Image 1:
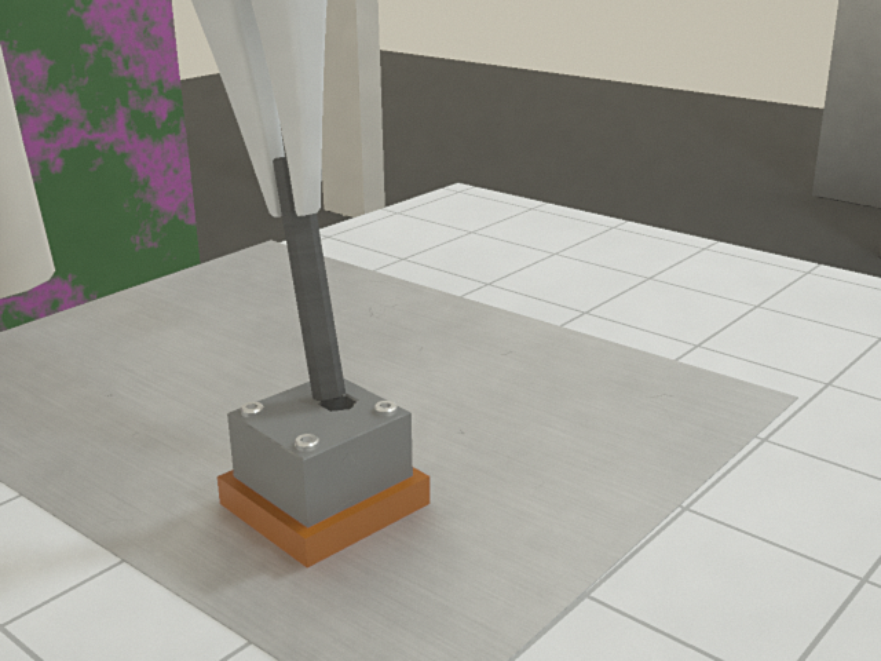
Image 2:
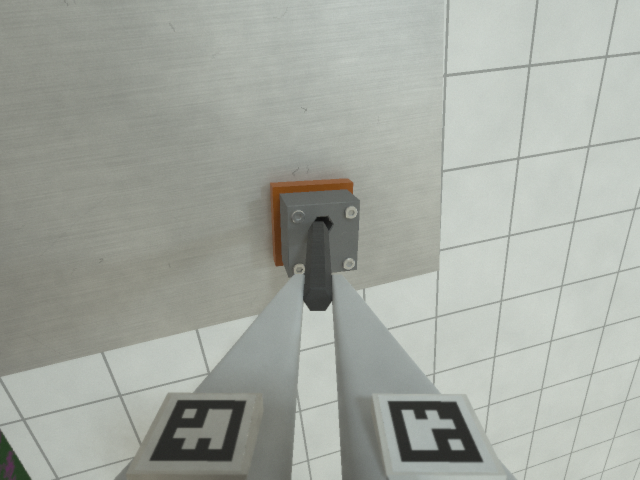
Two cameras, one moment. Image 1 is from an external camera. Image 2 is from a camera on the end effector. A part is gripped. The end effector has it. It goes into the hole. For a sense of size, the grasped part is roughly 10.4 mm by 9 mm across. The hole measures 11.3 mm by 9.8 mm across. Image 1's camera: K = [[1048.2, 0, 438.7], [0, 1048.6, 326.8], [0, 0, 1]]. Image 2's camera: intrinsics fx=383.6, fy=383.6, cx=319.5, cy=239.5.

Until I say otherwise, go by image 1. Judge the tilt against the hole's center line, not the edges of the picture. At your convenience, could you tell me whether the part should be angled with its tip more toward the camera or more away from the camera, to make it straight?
Away
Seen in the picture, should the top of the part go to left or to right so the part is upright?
right
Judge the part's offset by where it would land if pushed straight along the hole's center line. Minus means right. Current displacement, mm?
2.6 mm
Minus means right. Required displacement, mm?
-2.6 mm
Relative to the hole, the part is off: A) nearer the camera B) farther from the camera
B
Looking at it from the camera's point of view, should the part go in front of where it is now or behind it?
front
